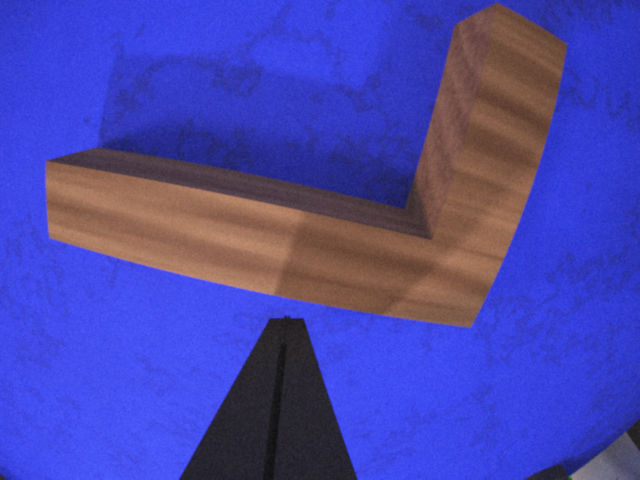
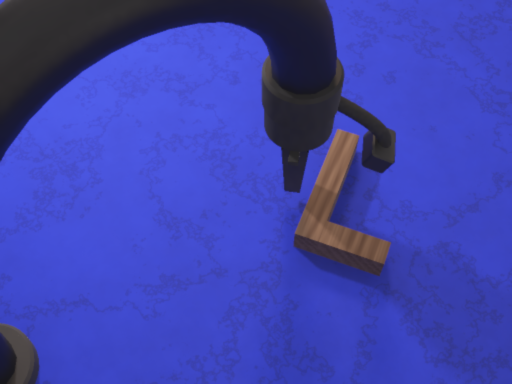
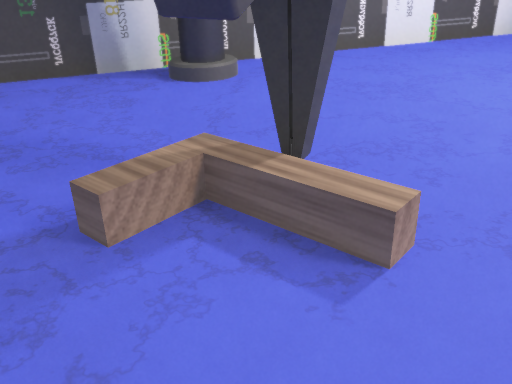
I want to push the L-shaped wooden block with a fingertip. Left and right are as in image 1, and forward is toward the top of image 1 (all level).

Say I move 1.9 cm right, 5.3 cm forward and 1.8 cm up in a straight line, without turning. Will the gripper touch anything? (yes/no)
yes
